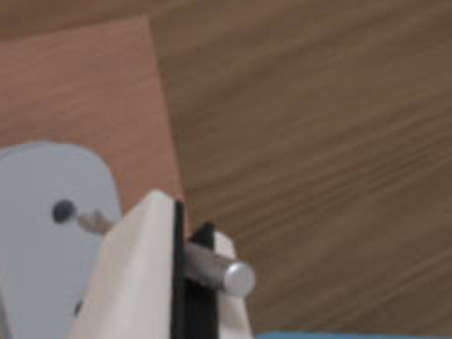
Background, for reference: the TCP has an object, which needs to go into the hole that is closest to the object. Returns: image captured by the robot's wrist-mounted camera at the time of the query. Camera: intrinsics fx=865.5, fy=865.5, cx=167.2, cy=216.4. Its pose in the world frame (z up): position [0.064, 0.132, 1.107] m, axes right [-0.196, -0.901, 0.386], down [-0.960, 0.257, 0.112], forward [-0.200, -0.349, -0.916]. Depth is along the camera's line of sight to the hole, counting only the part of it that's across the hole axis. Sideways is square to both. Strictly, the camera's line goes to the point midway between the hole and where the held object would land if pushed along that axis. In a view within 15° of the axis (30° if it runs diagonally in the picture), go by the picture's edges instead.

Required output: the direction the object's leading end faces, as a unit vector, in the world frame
[0.03, 0.03, -1.00]
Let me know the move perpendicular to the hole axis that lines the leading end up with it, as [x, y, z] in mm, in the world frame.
[-0.5, 0.4, 0.0]
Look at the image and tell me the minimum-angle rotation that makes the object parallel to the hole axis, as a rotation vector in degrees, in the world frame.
[-2, 2, 0]
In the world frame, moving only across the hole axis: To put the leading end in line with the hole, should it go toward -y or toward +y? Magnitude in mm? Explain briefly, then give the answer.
Move toward the bottom of the picture ≈ 0.7 mm, along [-0.82, 0.57, 0.00]
Move away from the viewer ≈ 0.0 mm, along [-0.57, -0.82, 0.00]
y: 0.7 × 0.57 + 0.0 × -0.82 = 0.4 mm
Final answer: 0.4 mm +y
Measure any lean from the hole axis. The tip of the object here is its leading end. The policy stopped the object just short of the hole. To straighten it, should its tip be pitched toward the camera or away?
Its tip should be pitched away from the camera.
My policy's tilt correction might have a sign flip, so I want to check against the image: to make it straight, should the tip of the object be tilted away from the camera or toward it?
The tip should be tilted away from the camera.
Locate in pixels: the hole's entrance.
[64, 212]
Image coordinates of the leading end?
[87, 218]
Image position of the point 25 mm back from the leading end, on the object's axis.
[136, 238]
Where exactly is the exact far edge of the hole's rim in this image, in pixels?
[76, 217]
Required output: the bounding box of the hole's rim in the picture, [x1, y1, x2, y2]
[51, 199, 76, 225]
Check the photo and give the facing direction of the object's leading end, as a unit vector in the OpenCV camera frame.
[-0.42, -0.14, 0.90]
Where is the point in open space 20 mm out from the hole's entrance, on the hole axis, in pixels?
[93, 224]
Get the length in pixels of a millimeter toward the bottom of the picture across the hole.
4.7
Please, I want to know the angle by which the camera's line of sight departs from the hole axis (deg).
17
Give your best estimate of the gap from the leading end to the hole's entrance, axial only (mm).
15.4
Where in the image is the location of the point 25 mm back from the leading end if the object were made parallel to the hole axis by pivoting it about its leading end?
[131, 234]
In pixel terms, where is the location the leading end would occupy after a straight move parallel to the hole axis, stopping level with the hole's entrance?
[65, 210]
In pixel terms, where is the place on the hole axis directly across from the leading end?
[86, 221]
